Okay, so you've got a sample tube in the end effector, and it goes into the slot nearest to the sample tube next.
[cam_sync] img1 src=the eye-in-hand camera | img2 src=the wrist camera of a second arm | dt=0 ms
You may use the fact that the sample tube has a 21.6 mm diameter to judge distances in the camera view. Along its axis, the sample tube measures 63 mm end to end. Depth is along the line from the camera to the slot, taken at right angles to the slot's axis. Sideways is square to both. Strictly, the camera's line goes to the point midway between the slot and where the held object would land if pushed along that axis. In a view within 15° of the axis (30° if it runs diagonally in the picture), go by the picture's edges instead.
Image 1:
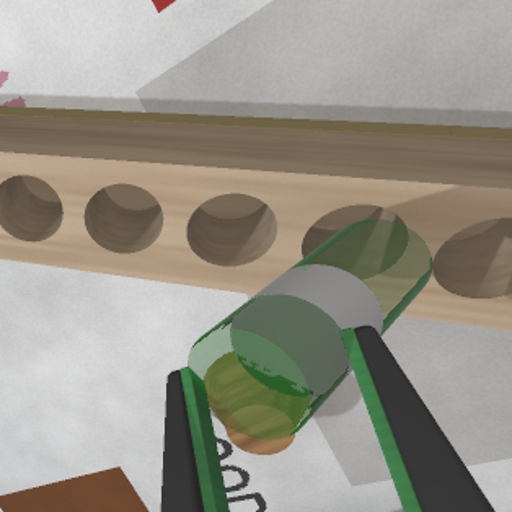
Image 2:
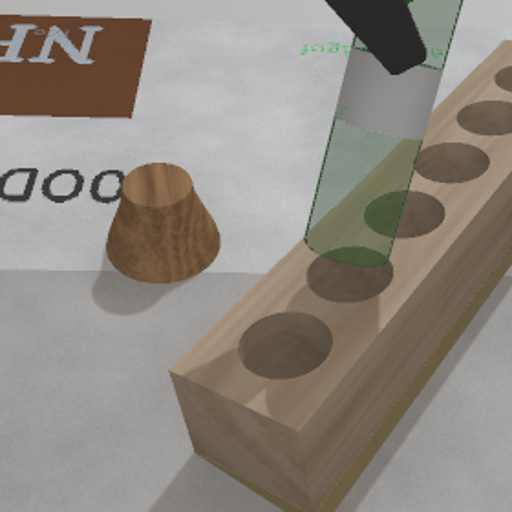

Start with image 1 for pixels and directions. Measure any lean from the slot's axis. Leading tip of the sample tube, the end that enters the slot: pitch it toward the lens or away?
Toward the lens
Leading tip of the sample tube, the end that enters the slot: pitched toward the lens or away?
Away
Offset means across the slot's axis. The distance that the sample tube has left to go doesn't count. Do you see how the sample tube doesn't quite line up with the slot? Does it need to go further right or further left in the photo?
It needs to go further left.
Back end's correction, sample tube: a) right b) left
a
